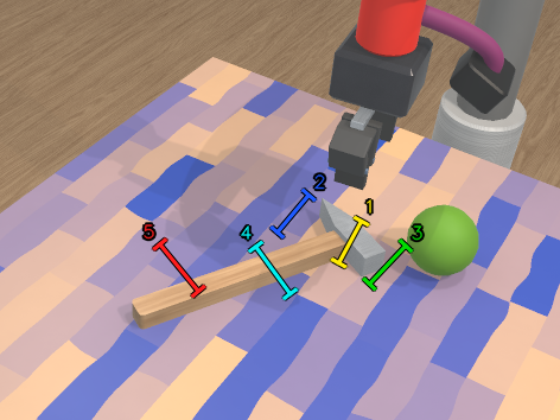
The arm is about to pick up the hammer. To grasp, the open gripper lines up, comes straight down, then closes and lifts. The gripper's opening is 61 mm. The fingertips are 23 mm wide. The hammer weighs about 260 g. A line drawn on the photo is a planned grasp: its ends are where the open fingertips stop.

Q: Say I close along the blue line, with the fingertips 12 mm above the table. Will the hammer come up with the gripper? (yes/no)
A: no
